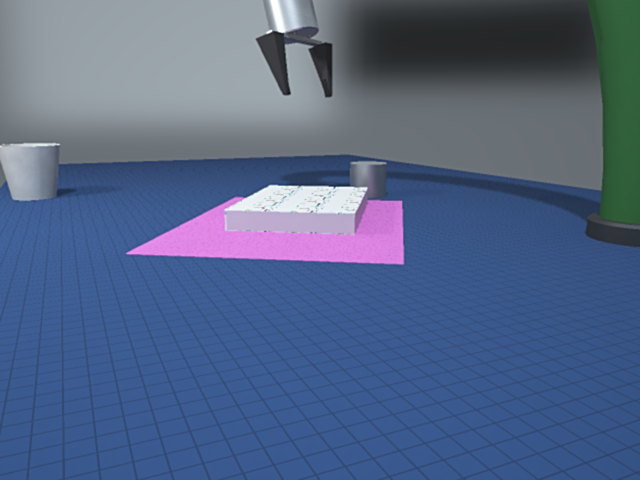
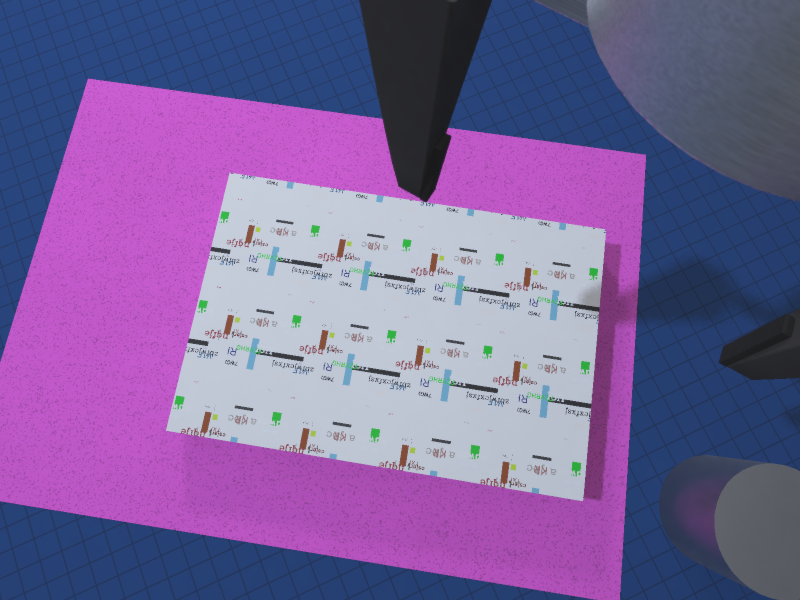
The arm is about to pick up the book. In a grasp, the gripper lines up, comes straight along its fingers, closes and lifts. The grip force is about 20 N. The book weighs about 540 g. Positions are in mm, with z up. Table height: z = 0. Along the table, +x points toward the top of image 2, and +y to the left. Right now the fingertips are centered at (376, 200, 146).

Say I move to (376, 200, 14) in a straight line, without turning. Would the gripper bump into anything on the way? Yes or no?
Yes
